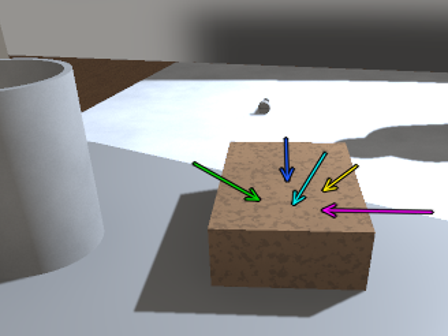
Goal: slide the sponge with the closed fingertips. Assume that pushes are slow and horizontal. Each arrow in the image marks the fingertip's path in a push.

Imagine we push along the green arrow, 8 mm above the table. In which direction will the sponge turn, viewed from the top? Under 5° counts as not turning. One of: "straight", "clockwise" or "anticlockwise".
clockwise
